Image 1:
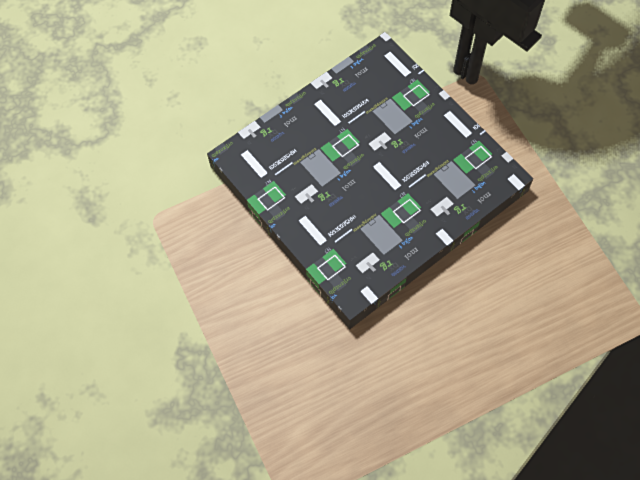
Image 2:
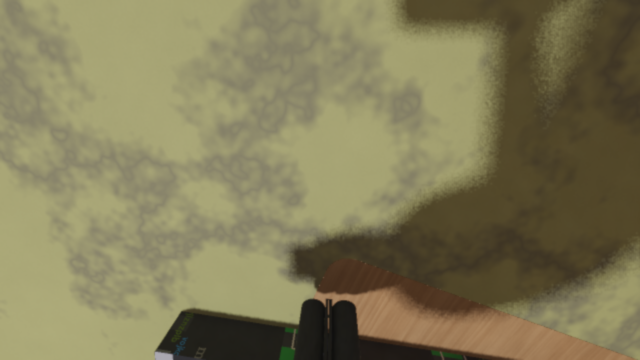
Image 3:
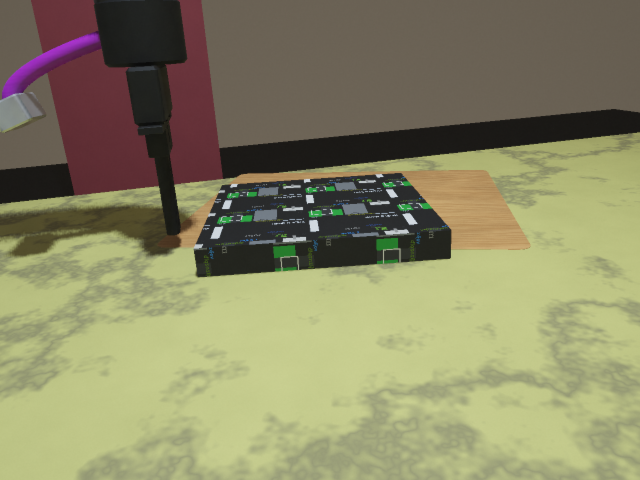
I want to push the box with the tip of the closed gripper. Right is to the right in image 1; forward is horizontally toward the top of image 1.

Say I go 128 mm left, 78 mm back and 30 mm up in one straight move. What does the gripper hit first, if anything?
The box
